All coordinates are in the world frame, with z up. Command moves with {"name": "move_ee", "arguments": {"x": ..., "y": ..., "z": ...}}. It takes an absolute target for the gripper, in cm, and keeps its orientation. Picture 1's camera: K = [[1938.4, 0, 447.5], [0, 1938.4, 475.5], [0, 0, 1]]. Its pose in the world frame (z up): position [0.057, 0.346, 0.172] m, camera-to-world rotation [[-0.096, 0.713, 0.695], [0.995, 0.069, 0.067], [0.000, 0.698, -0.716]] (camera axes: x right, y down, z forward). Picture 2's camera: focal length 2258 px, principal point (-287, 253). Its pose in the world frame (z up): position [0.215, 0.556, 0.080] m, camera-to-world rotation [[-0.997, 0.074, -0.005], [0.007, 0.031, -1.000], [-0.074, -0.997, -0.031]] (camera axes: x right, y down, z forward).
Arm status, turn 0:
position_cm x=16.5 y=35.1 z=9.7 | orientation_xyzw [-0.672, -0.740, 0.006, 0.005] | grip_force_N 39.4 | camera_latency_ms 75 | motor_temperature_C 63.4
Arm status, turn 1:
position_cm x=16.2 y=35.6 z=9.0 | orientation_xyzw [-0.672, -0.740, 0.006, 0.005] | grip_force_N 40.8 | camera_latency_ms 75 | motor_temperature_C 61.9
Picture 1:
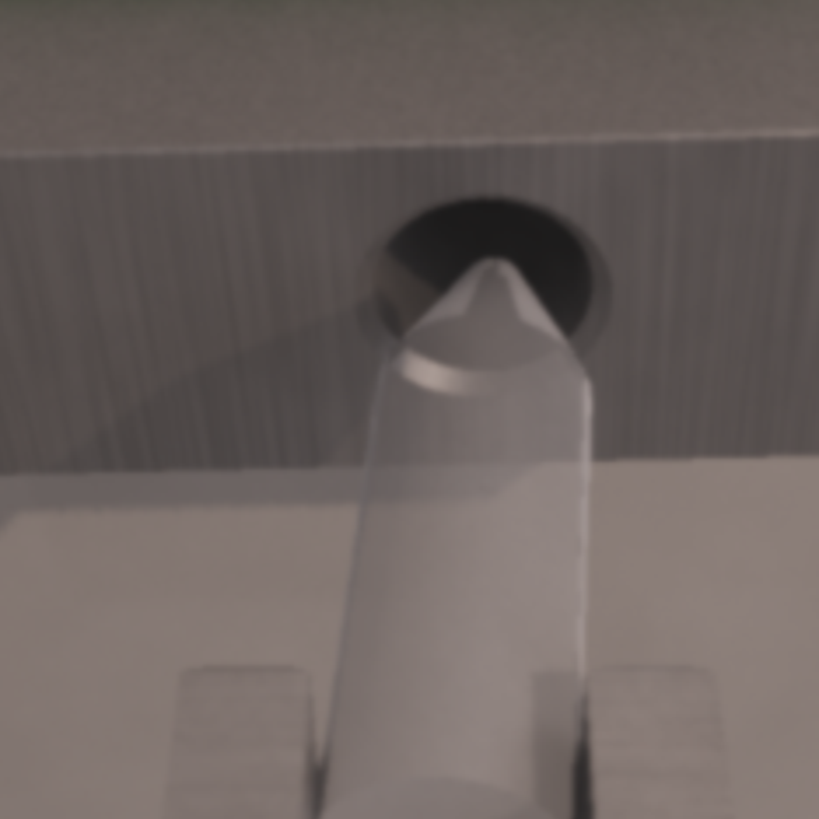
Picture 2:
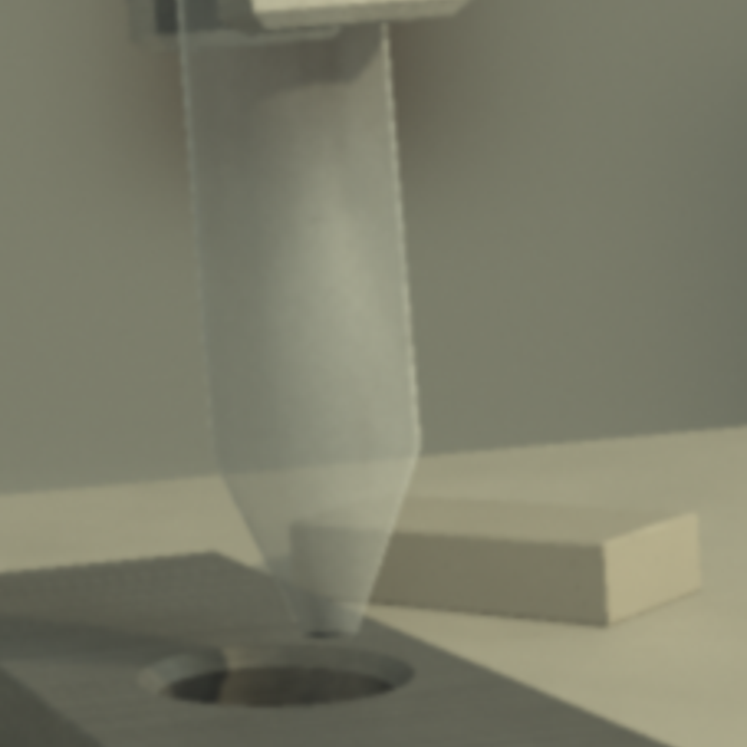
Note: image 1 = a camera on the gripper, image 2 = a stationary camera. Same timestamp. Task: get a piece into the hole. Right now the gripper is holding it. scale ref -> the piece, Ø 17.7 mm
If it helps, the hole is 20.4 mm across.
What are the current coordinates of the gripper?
x=16.2 y=35.6 z=9.0

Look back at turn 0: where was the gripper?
x=16.5 y=35.1 z=9.7

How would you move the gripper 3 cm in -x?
{"name": "move_ee", "arguments": {"x": 13.2, "y": 35.6, "z": 9.0}}

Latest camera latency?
75 ms
